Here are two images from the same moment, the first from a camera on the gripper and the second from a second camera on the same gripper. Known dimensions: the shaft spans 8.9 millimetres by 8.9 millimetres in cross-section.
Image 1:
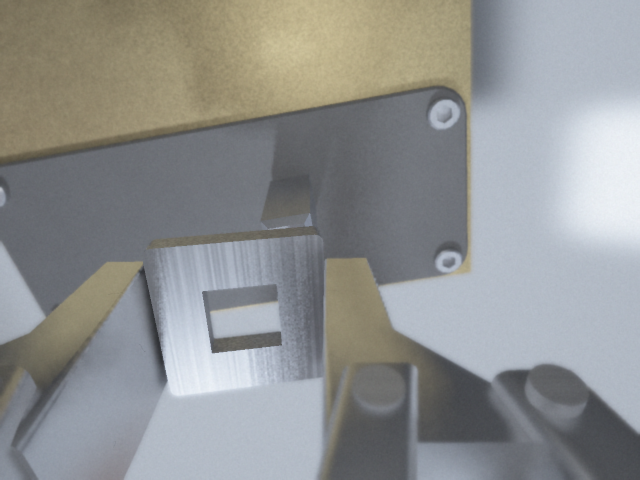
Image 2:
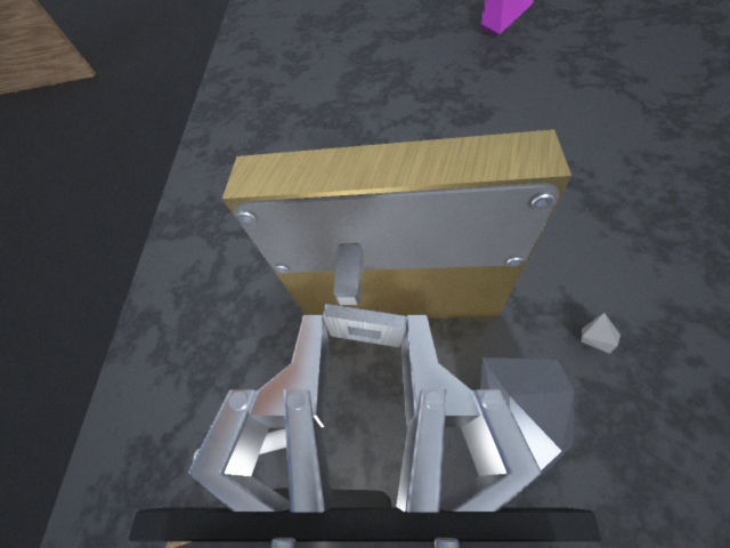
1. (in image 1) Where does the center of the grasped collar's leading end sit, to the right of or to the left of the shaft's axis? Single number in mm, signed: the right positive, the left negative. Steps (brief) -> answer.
Leading end at (244, 305), shaft at (289, 242)
Gap along the axis ≈ 10.1 mm
Pushed straight on, it lands at (251, 273)
Its miss has a component of 32.5 px to the left
Scale that way ≈ 5.53 px/mm
Offset = 32.5 / 5.53 = 5.9 mm
So: -5.9
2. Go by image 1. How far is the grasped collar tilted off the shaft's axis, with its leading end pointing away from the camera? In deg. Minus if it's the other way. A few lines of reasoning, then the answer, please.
Leading end at (244, 305)
10 mm back along its center line: (242, 340)
If it were straight, that would be at (234, 347)
The difference has a component of 7.0 px nearer to the camera
At about 5.46 px/mm, that's 7.0 / 5.46 = 1.3 mm
Its tail end leans asin(1.3 / 10) = 7° that way, so its leading end points further from the camera
So: 7
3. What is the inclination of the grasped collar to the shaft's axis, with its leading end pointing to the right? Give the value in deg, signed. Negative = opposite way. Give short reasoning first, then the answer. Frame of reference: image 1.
Leading end at (244, 305)
10 mm back along its center line: (242, 340)
If it were straight, that would be at (234, 347)
The difference has a component of 6.6 px to the right
At about 7.13 px/mm, that's 6.6 / 7.13 = 0.9 mm
Its tail end leans asin(0.9 / 10) = 5° that way, so its leading end points to the left
So: -5
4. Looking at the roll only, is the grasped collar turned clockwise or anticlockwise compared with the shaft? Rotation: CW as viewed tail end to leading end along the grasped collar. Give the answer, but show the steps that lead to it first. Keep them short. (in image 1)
Across its leading end, its midline runs from (162, 314) to (322, 297)
Matched to the shaft, that would run from (165, 323) to (321, 288)
So it's rolled about 8° clockwise
So: clockwise
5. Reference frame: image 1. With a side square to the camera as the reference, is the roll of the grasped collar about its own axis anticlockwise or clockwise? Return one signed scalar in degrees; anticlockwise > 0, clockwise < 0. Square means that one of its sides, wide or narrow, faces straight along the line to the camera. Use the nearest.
9
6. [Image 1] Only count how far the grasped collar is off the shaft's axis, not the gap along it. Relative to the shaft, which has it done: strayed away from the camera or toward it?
away
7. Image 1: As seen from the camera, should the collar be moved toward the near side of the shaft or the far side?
near
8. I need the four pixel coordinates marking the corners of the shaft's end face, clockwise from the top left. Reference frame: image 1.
(268, 229), (304, 223), (310, 254), (275, 260)
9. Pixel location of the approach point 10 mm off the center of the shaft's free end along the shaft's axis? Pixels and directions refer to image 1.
(287, 271)
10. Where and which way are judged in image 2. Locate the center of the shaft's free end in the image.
(347, 301)
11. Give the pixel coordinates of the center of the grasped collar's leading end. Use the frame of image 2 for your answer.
(366, 320)
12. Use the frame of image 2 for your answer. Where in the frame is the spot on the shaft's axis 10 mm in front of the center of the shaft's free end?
(345, 326)
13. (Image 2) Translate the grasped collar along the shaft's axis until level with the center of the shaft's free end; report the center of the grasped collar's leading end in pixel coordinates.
(367, 294)
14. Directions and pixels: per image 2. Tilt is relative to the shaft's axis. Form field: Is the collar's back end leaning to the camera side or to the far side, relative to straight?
The back end leans 6° to the far side.
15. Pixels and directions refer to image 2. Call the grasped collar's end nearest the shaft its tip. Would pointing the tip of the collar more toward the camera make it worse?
Yes
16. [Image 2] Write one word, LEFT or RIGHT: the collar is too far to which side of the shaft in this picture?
RIGHT
